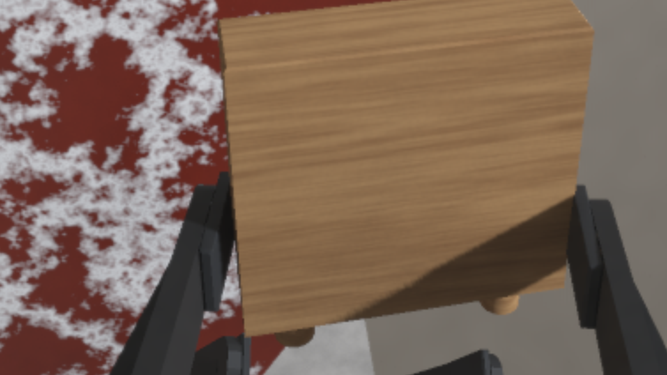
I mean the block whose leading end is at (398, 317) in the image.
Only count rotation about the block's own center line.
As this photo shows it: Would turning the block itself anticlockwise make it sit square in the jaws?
no
